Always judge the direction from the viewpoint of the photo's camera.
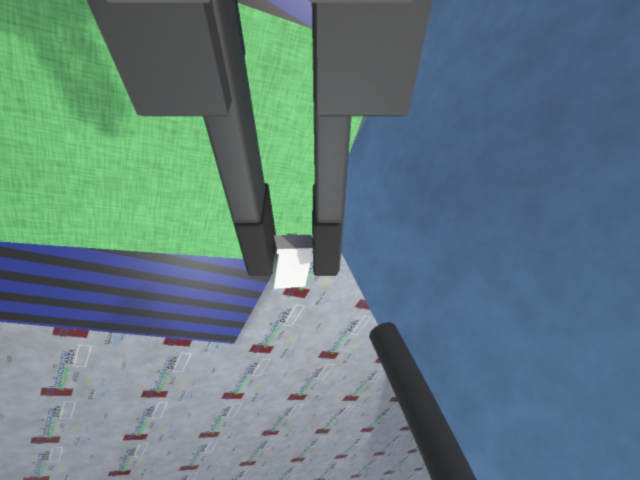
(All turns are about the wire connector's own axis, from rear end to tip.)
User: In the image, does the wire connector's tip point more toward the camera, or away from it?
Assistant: away
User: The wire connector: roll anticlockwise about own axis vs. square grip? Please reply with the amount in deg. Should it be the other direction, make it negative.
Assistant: 15
